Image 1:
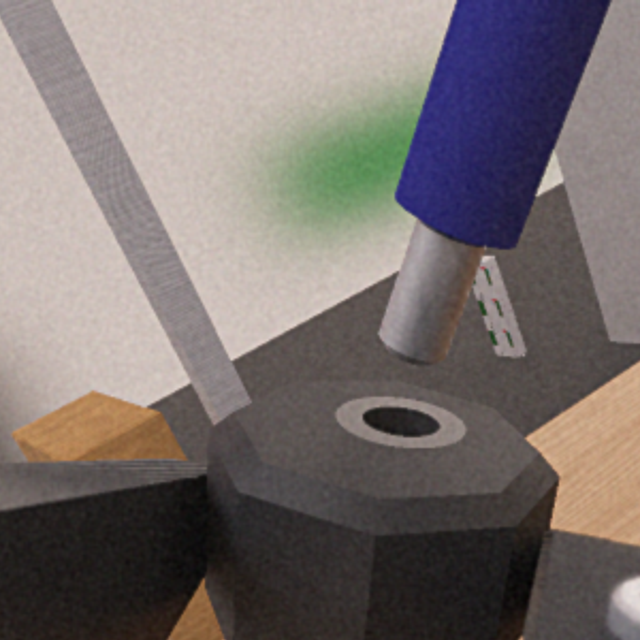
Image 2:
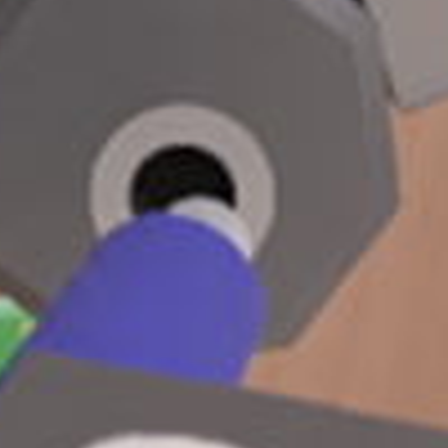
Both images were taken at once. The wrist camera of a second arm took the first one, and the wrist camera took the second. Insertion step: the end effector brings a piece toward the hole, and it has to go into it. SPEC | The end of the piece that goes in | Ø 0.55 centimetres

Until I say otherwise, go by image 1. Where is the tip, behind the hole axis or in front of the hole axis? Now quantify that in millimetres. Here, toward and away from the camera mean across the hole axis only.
Behind, 2 mm
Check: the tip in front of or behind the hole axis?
Behind
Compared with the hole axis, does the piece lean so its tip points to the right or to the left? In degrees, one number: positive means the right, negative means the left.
-12
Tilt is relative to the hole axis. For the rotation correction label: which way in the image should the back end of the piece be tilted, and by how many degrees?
Left, 12°
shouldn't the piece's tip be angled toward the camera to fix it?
yes
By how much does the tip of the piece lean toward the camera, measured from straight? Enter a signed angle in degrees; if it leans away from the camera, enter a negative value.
-3°
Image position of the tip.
(409, 353)
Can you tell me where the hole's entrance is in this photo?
(401, 421)
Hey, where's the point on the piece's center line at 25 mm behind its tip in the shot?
(527, 18)
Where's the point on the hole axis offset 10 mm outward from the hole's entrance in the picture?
(415, 297)
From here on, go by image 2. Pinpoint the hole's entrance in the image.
(182, 197)
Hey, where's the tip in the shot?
(204, 244)
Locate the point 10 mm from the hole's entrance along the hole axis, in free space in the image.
(189, 235)
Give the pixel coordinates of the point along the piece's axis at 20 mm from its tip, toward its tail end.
(135, 365)
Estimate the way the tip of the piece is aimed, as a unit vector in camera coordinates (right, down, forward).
[0.09, -0.39, 0.92]
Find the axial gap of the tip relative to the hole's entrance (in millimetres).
5 mm
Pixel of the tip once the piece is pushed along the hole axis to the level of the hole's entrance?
(200, 225)
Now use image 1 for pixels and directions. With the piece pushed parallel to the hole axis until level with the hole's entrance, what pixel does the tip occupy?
(402, 413)
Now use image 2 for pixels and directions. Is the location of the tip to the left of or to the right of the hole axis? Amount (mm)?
Right, 1 mm
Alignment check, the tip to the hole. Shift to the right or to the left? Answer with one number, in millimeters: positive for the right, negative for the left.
-1
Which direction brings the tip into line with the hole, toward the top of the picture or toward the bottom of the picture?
Up
